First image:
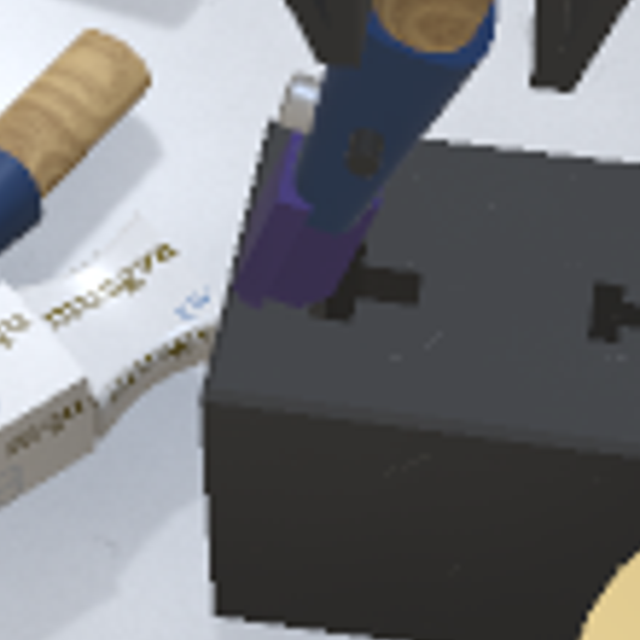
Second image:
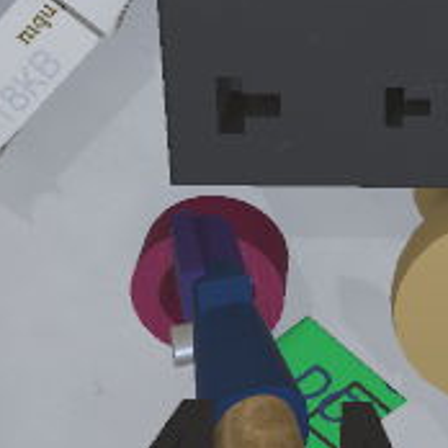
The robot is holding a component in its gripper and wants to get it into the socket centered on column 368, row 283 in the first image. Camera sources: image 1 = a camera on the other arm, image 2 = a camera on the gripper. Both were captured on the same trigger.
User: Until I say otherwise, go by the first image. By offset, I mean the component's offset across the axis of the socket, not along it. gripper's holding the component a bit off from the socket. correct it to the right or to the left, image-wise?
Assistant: to the right
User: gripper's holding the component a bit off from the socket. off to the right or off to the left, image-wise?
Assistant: to the left
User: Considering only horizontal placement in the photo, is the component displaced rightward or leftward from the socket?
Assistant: It's displaced leftward.
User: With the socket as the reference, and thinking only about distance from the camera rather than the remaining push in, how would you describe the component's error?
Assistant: Closer to the camera than the target
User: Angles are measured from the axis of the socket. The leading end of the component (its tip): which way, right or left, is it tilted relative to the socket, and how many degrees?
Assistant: Left, 19°
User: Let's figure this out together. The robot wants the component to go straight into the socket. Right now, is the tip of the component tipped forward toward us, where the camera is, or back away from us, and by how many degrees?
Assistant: Back away from us, 2 degrees.
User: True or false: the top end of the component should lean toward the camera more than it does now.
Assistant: False
